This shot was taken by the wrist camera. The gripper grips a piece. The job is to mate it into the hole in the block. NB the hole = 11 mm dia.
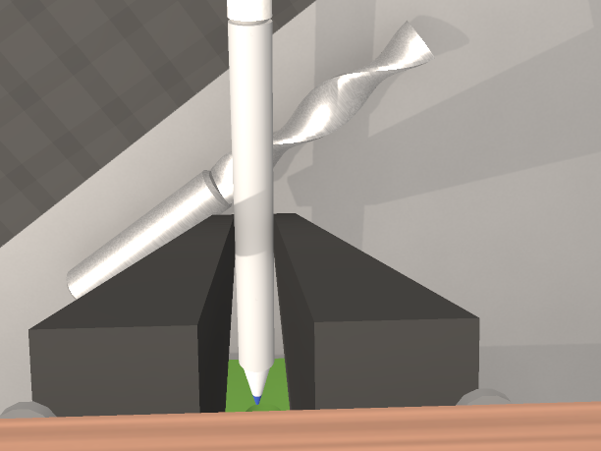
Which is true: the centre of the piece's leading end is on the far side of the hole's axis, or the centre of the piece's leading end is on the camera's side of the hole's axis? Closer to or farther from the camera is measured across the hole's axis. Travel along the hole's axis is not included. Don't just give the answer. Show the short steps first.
Leading end at (257, 403), hole at (263, 417)
Gap along the axis ≈ 1.3 mm
Pushed straight in, it lands at (257, 407)
Its miss has a component of 11.1 px away from the camera
Scale that way ≈ 2.72 px/mm
Offset = 11.1 / 2.72 = 4.1 mm
So: Far side
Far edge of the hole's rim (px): (263, 403)
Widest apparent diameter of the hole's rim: 40 px
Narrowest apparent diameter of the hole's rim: 30 px
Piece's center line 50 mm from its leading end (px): (254, 247)
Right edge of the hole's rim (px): (283, 417)
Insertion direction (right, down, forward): [0.01, 0.91, 0.41]
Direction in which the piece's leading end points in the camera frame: [0.01, 0.91, 0.41]
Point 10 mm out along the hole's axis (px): (263, 389)
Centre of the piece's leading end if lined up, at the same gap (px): (263, 414)
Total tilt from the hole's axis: 0 degrees
